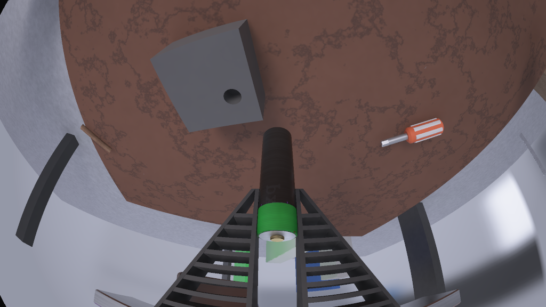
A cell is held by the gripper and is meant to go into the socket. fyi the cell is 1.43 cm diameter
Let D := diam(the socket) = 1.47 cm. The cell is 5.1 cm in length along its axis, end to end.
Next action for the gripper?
Shift the cell 31.5 mm left and 20.8 mm farther from the camera. Then push it straight in.

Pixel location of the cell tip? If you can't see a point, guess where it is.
(277, 137)

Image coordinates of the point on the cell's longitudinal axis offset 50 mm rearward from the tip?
(277, 236)

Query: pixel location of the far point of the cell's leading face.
(274, 147)

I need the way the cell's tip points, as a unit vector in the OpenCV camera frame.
[0.00, -0.75, 0.66]

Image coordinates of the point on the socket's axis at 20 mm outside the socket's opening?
(227, 111)

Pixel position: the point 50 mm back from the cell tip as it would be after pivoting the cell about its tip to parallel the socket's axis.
(277, 237)

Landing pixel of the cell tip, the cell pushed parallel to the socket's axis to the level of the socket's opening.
(276, 81)
